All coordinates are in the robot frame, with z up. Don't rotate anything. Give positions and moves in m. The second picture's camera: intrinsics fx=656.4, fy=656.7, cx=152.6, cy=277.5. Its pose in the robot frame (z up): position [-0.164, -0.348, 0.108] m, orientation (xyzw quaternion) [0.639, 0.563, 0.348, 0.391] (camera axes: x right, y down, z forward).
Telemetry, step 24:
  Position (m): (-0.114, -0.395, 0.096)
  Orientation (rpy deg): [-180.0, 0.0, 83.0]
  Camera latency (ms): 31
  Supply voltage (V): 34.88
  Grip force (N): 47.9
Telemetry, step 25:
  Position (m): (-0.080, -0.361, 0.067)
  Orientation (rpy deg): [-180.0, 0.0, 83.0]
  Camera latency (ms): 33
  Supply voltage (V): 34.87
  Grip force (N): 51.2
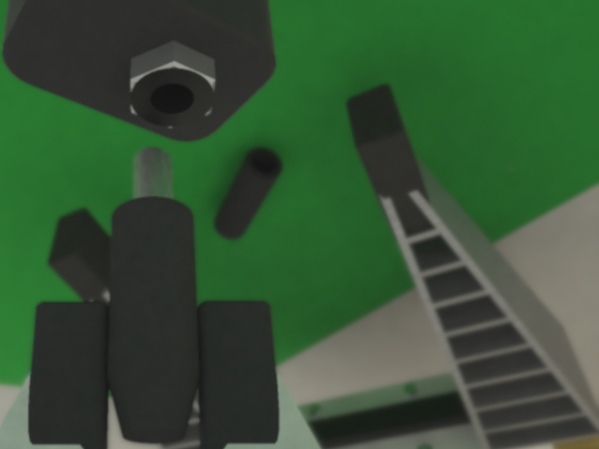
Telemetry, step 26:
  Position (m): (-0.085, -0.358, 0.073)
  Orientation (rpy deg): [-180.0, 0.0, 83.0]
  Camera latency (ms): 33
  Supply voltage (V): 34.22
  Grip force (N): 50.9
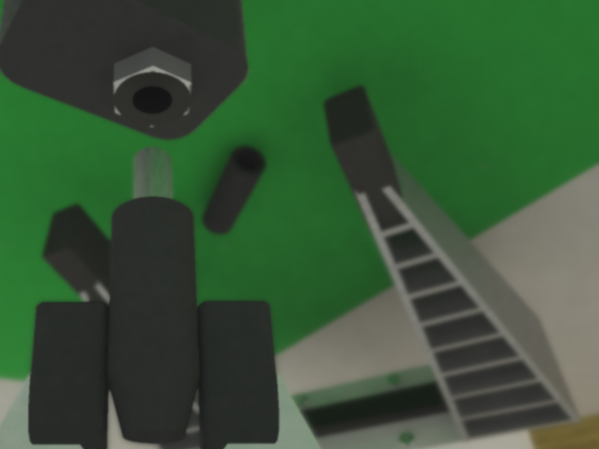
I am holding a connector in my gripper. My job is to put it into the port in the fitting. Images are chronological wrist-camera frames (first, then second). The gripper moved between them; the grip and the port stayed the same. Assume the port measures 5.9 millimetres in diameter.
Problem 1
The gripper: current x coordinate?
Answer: -0.085
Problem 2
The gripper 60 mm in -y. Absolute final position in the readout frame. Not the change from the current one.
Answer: (-0.085, -0.418, 0.073)
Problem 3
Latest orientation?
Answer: [-180.0, 0.0, 83.0]
